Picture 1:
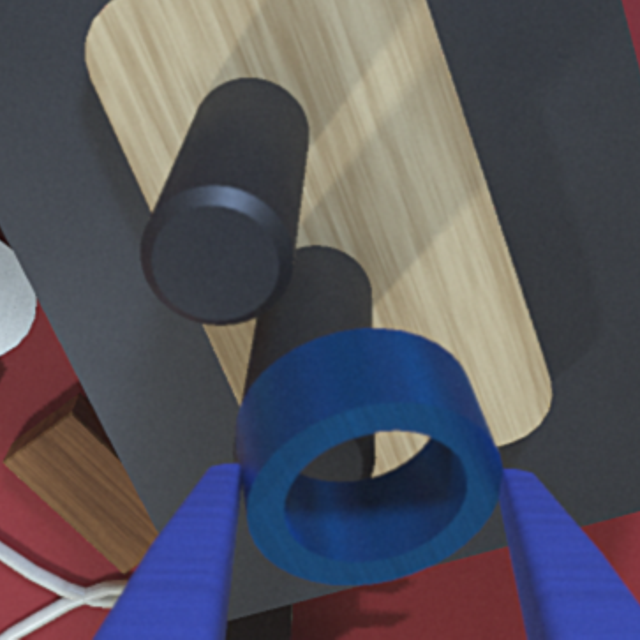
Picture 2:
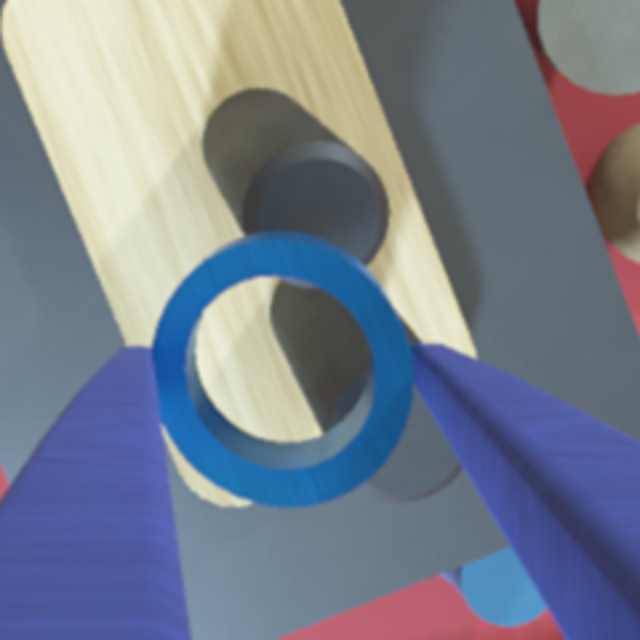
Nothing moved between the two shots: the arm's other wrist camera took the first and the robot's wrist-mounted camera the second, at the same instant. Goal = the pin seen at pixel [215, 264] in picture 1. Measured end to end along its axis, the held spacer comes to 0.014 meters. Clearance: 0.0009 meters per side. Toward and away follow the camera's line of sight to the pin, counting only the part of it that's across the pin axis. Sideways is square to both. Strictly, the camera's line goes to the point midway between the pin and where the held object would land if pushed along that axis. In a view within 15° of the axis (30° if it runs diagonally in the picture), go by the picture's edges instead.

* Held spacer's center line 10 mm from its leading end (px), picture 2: (280, 366)
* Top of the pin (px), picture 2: (405, 437)
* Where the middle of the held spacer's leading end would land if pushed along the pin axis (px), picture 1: (355, 376)
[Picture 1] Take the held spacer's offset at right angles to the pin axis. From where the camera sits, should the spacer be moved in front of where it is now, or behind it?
in front
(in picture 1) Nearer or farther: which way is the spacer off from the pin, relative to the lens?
Farther
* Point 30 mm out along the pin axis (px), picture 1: (184, 376)
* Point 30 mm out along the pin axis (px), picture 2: (473, 542)
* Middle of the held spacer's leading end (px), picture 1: (355, 420)
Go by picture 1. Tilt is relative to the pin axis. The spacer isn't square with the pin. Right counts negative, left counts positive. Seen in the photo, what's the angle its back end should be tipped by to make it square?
12.5°
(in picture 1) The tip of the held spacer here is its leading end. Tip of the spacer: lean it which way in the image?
Right
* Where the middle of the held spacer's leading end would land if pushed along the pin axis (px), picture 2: (268, 324)
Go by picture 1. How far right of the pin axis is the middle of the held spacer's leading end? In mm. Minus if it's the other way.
21.8
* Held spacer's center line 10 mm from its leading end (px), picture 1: (370, 475)
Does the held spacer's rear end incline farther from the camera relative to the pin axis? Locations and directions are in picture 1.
Yes
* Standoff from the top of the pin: 11.3 mm
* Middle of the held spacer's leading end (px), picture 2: (282, 352)
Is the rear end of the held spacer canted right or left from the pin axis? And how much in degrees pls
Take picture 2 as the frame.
4.8 deg left
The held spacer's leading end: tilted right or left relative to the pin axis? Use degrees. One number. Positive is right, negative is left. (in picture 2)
4.8
